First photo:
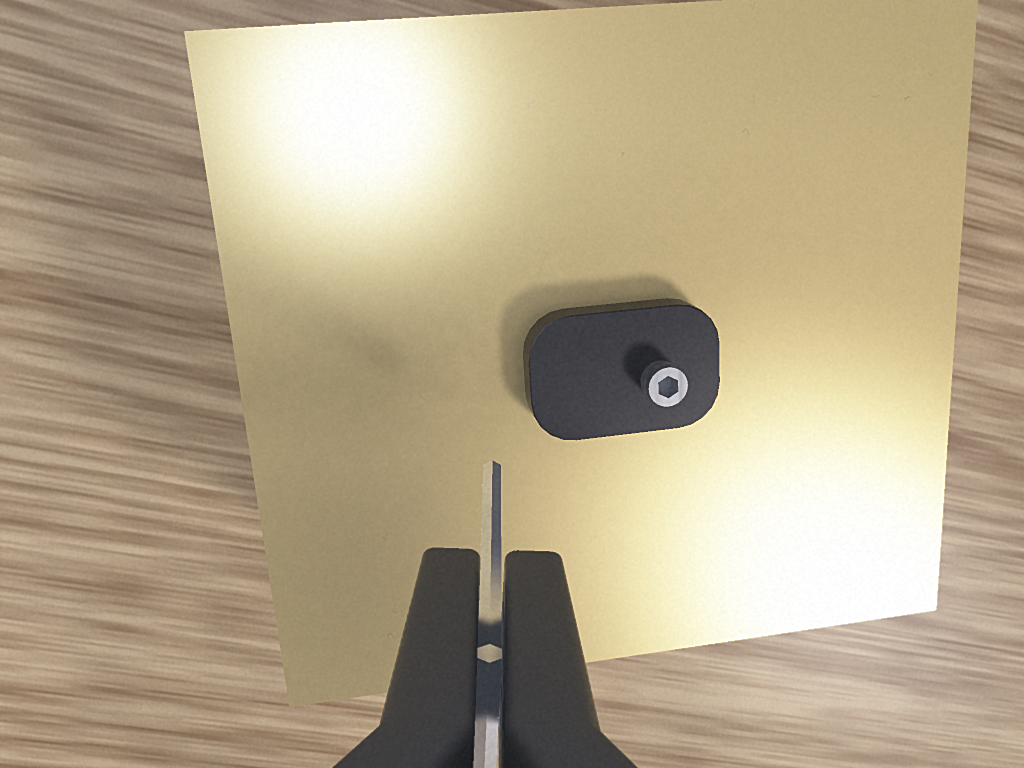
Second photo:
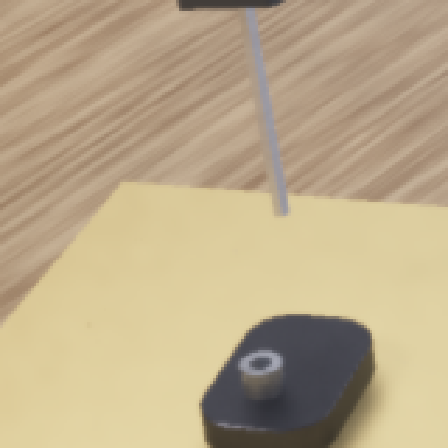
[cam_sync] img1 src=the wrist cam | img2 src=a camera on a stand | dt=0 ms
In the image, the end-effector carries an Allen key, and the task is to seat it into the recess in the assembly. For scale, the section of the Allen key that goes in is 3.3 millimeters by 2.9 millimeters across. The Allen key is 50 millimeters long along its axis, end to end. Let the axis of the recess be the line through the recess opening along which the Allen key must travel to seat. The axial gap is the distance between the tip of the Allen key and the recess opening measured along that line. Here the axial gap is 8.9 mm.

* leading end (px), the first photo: (492, 468)
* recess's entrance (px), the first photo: (668, 387)
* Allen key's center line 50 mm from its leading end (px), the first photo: (488, 673)
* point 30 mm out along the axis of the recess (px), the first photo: (732, 444)
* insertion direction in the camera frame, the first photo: [-0.16, -0.27, 0.95]
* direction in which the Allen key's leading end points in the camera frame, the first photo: [-0.01, -0.39, 0.92]
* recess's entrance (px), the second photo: (260, 363)
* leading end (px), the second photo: (282, 214)
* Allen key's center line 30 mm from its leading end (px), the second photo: (253, 53)
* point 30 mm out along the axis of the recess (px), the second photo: (238, 206)
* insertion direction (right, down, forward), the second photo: [0.10, 0.91, 0.41]
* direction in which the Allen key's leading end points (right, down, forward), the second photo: [0.16, 0.96, 0.23]
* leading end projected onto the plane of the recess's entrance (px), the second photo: (288, 258)
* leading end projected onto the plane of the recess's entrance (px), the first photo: (485, 450)

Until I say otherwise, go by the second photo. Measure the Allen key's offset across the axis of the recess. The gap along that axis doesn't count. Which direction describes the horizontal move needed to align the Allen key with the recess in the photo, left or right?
Left

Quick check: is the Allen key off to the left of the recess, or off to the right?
It's off to the right.

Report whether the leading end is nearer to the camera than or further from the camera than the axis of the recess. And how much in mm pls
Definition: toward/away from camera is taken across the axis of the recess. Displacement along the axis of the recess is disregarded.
further, 33.2 mm

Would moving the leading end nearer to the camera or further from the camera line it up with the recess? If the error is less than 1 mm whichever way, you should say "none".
nearer

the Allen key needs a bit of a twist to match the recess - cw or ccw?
ccw

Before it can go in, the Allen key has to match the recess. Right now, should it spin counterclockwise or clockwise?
counterclockwise

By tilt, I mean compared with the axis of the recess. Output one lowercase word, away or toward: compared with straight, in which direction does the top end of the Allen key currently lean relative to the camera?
away

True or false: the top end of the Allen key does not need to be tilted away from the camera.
True

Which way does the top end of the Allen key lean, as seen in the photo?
Left

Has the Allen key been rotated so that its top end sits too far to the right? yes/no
no
